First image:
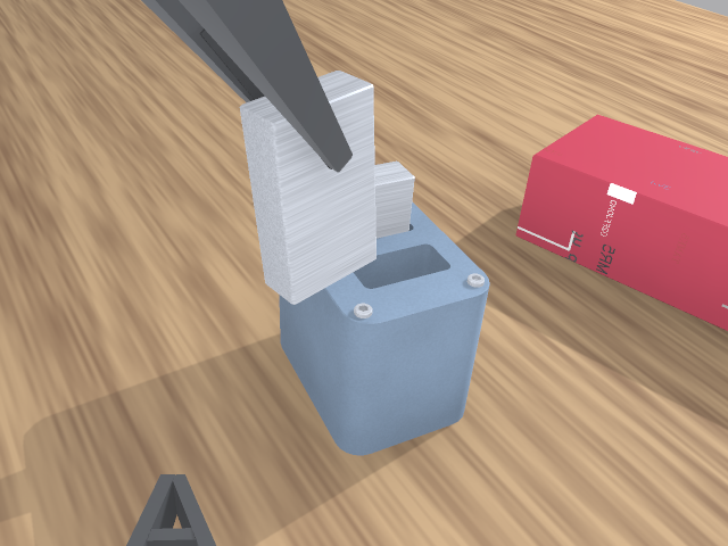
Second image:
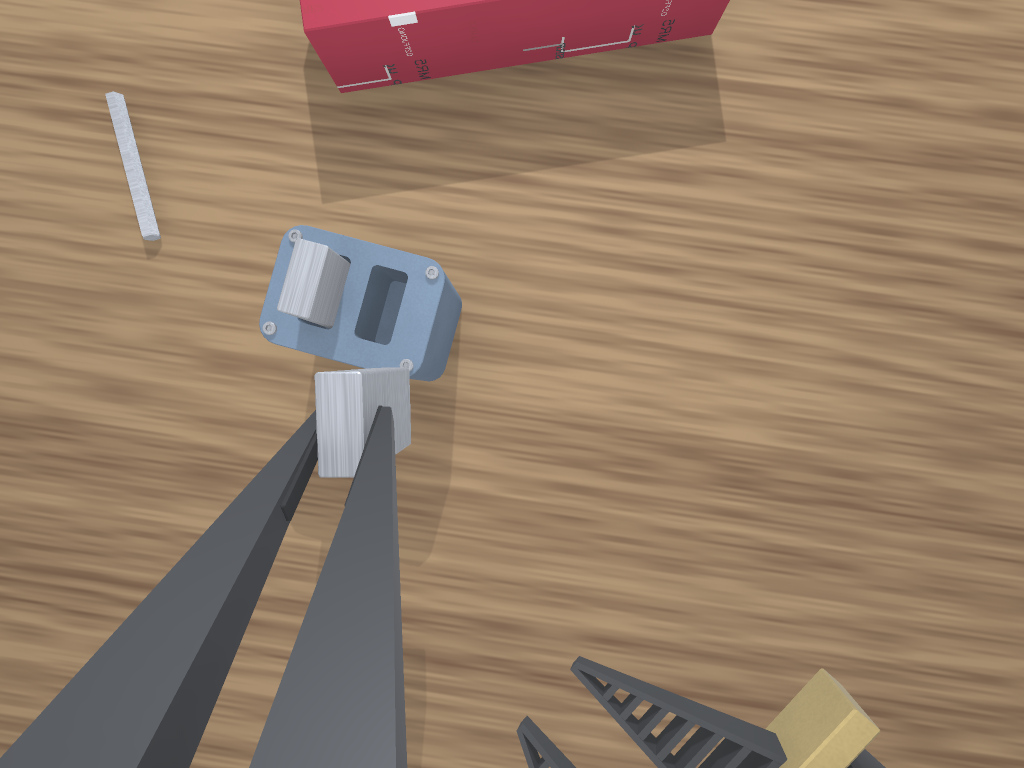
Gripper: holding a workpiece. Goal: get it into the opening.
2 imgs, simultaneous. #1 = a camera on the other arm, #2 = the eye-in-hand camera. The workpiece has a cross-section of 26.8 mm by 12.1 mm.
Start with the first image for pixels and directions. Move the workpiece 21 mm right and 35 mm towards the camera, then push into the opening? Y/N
No. That move goes the wrong way. Swing the workpiece's back end 4° right, pivoting on its tip. Roll it 16° clockwise, as seen from its back end. Move the workpiece 21 mm right and 35 mm away from the camera. Then guide it straight in.
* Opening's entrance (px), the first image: [399, 265]
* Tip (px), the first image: [322, 271]
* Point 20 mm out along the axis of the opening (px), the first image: [405, 209]
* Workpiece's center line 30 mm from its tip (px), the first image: [313, 163]
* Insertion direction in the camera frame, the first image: [-0.05, 0.80, 0.59]
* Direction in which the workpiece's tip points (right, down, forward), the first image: [0.03, 0.79, 0.61]
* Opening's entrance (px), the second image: [381, 304]
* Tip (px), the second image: [393, 406]
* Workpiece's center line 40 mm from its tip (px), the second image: [348, 421]
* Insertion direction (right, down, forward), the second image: [0.02, 0.02, 1.00]
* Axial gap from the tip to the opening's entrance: 21 mm
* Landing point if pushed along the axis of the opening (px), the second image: [407, 404]
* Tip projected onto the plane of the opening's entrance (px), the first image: [320, 335]
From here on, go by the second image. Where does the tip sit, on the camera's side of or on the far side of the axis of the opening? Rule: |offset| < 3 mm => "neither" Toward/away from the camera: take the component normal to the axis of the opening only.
Camera's side
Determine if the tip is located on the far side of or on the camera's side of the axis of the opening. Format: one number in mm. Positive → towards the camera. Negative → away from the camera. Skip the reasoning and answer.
21
